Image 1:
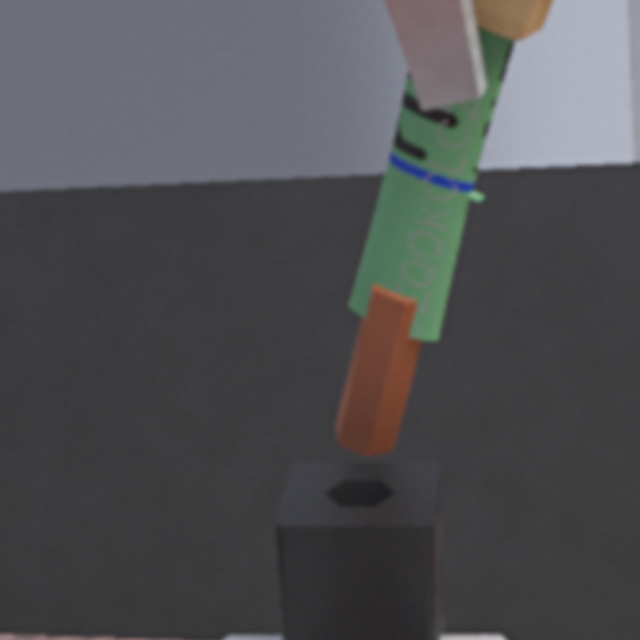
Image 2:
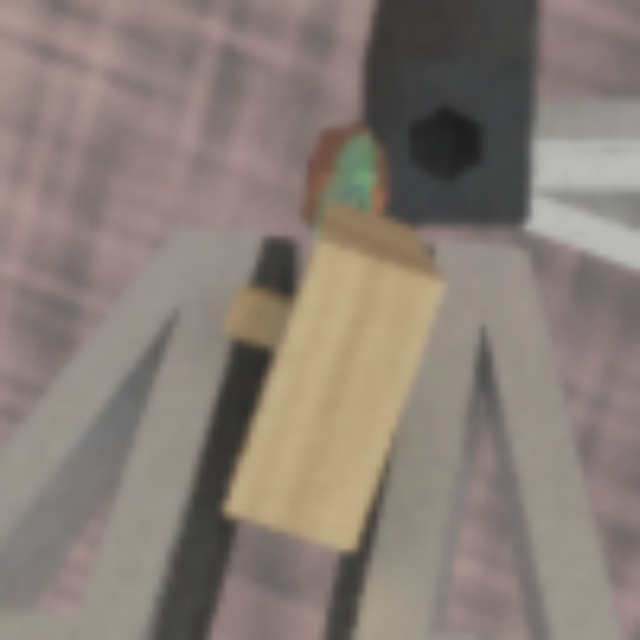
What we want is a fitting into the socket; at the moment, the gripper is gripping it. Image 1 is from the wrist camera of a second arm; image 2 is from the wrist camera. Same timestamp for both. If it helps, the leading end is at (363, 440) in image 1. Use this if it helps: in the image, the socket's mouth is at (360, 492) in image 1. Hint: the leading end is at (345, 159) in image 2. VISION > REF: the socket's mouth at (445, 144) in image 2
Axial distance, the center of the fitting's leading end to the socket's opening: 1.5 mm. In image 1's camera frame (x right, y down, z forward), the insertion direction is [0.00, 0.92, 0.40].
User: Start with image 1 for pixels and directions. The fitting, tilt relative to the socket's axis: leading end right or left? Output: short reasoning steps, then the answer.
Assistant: Leading end at (363, 440)
20 mm back along its center line: (420, 215)
If it were straight, that would be at (353, 199)
The difference has a component of 65.0 px right
At about 13.33 px/mm, that's 65.0 / 13.33 = 4.9 mm
Its rear end leans asin(4.9 / 20) = 14° that way, so its leading end points left
So: left

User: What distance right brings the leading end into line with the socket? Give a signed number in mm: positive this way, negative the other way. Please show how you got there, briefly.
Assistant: Leading end at (363, 440), socket at (360, 492)
Gap along the axis ≈ 1.5 mm
Pushed straight in, it lands at (364, 457)
Its miss has a component of 5.8 px right
Scale that way ≈ 12.75 px/mm
Offset = 5.8 / 12.75 = 0.5 mm
So: -0.5

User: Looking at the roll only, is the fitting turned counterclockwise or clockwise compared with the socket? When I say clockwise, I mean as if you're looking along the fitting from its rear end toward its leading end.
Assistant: clockwise

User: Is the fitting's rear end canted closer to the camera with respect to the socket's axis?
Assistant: yes

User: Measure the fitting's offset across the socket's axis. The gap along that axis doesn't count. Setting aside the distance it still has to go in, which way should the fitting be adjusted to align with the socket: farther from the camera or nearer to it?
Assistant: Nearer

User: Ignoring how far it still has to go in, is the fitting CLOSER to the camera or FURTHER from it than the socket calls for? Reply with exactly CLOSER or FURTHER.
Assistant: FURTHER
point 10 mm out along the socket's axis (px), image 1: (355, 372)
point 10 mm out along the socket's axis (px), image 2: (436, 217)
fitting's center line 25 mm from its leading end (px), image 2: (341, 251)
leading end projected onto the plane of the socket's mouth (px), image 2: (347, 148)

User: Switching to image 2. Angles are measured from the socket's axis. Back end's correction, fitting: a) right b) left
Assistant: b

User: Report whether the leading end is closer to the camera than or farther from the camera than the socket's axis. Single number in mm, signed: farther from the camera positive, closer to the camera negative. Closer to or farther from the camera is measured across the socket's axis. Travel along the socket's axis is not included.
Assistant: +1.3

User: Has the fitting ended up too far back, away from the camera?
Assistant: Yes
